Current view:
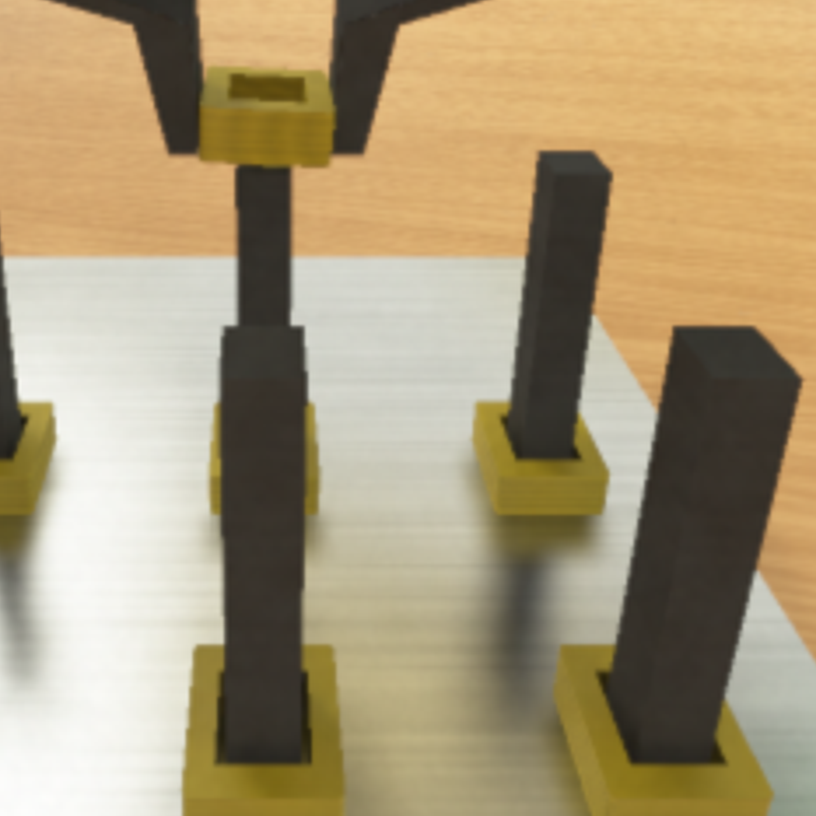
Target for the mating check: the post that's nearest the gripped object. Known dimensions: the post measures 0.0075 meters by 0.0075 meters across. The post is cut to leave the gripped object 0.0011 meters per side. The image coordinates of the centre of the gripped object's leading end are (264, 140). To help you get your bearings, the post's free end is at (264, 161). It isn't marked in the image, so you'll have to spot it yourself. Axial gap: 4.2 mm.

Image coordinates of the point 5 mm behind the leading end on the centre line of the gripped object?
(266, 104)
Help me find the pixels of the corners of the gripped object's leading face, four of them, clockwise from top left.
(206, 115), (322, 121), (330, 169), (197, 163)
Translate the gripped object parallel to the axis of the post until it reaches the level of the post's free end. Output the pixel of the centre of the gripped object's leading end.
(264, 170)
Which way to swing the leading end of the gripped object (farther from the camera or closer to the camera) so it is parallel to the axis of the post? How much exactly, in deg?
closer, 1°
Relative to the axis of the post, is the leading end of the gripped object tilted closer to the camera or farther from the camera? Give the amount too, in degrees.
farther, 1°
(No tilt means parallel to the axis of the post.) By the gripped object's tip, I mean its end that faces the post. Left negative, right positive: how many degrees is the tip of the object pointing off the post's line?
-3°
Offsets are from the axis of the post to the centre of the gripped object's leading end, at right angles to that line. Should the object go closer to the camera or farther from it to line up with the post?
Farther
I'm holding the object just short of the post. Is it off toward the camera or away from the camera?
It's off toward the camera.
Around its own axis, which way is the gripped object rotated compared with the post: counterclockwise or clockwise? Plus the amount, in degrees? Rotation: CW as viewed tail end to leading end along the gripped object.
0°
